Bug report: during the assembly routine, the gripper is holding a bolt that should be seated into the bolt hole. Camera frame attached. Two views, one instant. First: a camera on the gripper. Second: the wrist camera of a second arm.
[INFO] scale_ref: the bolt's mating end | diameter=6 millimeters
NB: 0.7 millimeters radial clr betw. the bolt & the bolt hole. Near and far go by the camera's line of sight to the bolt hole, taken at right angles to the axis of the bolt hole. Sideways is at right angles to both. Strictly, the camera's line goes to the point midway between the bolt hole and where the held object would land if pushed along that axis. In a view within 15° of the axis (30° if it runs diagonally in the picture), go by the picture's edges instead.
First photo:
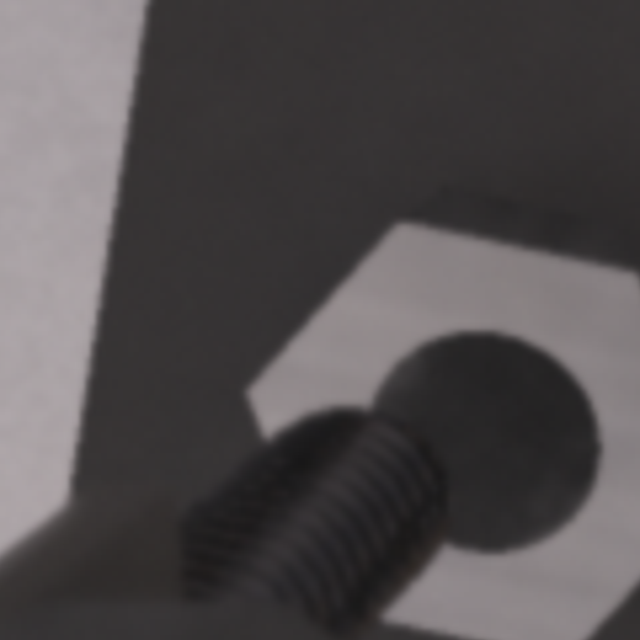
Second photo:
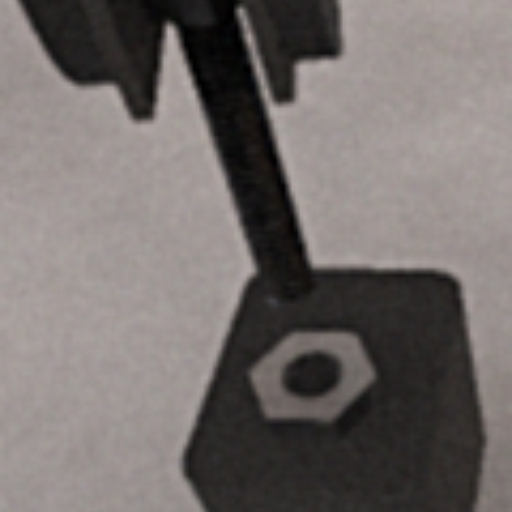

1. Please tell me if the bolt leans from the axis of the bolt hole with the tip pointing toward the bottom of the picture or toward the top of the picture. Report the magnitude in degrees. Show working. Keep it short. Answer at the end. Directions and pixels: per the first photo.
Tip at (355,498)
10 mm back along its center line: (226,620)
If it were straight, that would be at (220,620)
The difference has a component of 0.1 px toward the top of the picture
At about 35.58 px/mm, that's 0.1 / 35.58 = 0.0 mm
Its tail end leans asin(0.0 / 10) = 0° that way
So: 0°
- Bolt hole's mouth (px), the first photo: (484,442)
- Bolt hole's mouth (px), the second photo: (312,374)
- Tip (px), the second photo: (290,289)
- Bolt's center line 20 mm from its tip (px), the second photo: (244,139)
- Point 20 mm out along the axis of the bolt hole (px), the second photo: (268,248)
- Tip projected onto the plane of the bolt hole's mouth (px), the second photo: (314,359)
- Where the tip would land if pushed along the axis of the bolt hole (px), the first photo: (489,375)
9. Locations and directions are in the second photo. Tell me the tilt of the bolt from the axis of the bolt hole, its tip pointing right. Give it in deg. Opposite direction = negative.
-1
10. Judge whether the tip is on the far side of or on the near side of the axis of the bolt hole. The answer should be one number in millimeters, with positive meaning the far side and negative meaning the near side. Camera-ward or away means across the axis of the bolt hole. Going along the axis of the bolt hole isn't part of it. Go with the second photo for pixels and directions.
2.1
